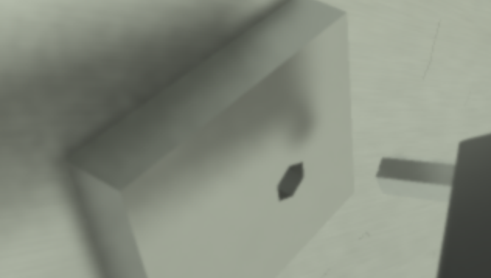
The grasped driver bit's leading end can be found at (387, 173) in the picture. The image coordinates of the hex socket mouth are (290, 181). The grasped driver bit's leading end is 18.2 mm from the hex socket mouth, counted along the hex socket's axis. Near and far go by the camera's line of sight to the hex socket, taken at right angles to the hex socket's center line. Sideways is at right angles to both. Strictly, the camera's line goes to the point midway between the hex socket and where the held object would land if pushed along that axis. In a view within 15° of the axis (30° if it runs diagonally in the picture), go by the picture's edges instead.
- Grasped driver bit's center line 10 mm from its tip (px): (428, 178)
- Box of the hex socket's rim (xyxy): [277, 162, 303, 200]
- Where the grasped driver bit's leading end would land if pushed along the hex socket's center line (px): (313, 137)
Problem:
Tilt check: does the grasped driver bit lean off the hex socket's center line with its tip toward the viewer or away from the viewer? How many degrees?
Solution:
20.0° away
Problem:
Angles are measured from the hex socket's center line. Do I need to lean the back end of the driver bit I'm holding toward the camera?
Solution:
No.
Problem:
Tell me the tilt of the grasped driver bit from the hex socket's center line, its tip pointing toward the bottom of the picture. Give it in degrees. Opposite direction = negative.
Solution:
+13.6
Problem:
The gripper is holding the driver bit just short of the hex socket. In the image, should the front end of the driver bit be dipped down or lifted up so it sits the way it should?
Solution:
up
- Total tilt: 24.0°
